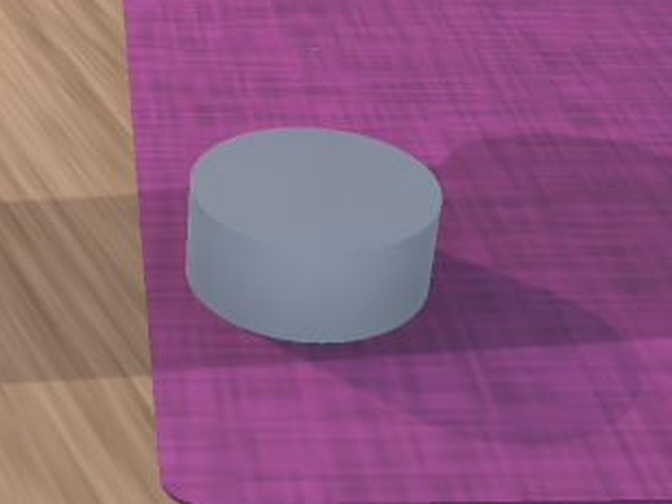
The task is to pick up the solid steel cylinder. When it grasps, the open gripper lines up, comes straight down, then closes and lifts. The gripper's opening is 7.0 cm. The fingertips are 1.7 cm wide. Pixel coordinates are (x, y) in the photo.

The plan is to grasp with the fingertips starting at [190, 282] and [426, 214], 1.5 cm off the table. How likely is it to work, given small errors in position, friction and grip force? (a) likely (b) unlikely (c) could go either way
b
